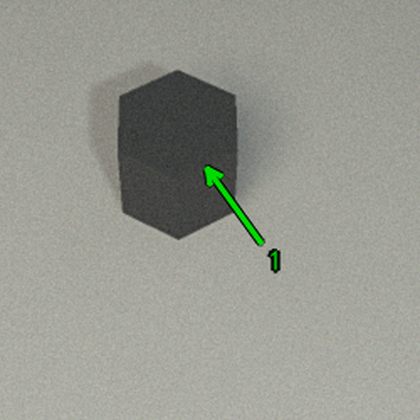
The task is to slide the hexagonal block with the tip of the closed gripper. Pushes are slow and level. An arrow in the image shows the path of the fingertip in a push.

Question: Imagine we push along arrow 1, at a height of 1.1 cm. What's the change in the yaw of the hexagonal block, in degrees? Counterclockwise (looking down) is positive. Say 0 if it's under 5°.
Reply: 28

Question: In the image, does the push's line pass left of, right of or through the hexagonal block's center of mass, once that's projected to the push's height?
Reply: Right of it

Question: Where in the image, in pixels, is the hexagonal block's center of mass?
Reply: (178, 155)

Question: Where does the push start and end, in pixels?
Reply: From (260, 242) to (207, 169)
